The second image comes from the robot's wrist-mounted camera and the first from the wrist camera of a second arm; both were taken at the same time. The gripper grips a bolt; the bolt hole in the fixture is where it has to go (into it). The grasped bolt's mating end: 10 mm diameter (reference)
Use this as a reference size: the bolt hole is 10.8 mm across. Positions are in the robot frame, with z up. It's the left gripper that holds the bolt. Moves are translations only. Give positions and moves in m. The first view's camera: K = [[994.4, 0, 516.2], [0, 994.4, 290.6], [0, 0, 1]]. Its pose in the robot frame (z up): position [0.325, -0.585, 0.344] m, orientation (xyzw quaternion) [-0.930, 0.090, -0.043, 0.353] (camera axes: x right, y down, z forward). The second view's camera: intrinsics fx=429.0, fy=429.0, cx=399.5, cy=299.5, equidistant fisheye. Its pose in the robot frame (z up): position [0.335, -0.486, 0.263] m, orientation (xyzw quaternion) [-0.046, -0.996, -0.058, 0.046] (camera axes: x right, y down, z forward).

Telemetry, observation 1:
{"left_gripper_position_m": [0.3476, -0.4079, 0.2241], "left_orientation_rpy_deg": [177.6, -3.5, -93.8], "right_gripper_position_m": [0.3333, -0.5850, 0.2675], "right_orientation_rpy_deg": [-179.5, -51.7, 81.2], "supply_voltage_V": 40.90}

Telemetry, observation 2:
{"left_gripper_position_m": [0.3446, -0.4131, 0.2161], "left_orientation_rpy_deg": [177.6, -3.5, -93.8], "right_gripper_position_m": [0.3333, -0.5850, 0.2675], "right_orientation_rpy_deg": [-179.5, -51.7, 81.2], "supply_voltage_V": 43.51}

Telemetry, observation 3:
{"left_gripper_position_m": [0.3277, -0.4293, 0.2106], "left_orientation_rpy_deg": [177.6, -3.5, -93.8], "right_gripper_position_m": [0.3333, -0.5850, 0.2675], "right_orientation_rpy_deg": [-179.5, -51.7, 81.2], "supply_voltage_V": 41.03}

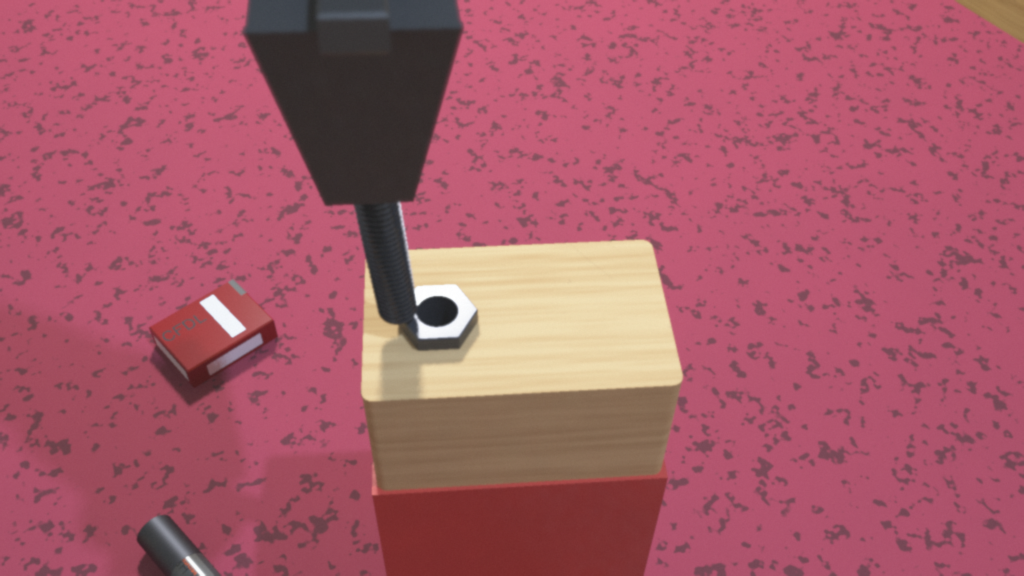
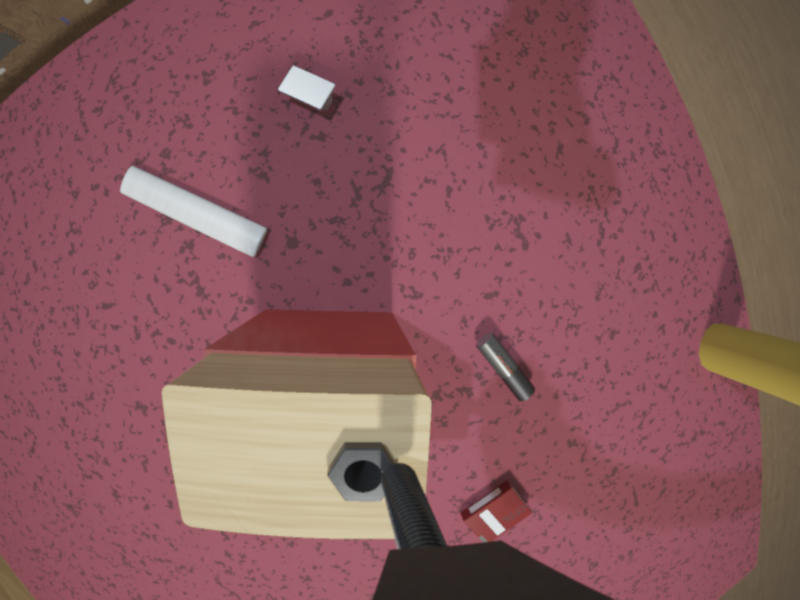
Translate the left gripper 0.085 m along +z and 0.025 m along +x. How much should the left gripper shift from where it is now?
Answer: [0.0250, 0.0000, 0.0850]
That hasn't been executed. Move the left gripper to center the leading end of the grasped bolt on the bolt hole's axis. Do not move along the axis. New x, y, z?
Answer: [0.3373, -0.4296, 0.2106]
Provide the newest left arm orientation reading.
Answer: [177.6, -3.5, -93.8]
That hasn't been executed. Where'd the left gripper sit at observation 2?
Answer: [0.3446, -0.4131, 0.2161]
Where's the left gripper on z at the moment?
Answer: 0.2106
